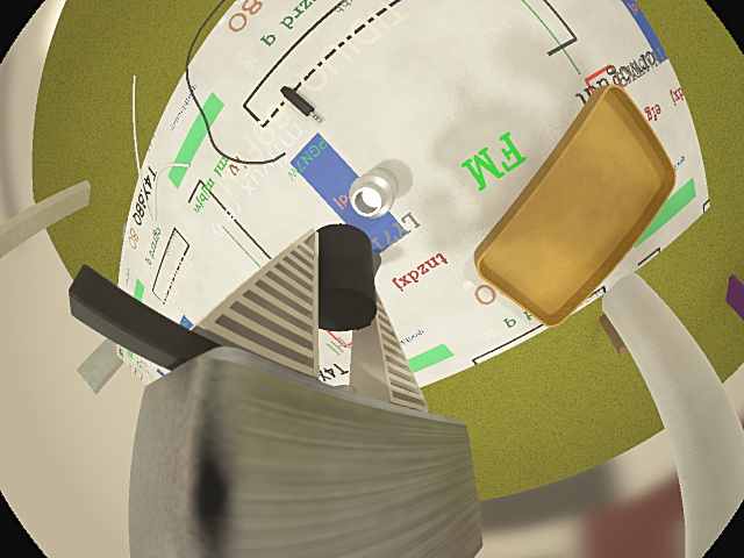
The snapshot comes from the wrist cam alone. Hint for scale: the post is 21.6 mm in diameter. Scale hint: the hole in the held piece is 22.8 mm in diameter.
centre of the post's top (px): [366, 202]

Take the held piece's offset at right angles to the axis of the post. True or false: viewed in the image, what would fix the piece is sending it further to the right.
False

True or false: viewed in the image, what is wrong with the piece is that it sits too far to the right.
True
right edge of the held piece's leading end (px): [371, 245]
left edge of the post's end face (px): [352, 201]
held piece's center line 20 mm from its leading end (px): [338, 287]
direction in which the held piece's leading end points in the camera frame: [-0.06, -0.76, 0.65]

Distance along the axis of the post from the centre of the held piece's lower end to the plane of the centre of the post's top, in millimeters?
Hard to tell from this far: roughly 71 to 91 mm. A closer look would settle it.
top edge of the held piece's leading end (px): [337, 223]
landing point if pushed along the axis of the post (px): [376, 197]

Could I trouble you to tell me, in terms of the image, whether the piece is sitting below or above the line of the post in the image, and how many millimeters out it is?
Above, 4 mm

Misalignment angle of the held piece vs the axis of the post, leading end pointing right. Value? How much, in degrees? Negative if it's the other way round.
-13.2

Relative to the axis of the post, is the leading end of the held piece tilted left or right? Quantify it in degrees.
13.2° left

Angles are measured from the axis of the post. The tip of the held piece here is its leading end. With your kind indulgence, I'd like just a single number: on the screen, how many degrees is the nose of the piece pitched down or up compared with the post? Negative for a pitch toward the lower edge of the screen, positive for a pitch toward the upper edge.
+18.8°

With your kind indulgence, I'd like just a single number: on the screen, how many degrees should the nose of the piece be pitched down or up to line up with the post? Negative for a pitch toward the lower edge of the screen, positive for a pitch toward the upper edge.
-18.8°
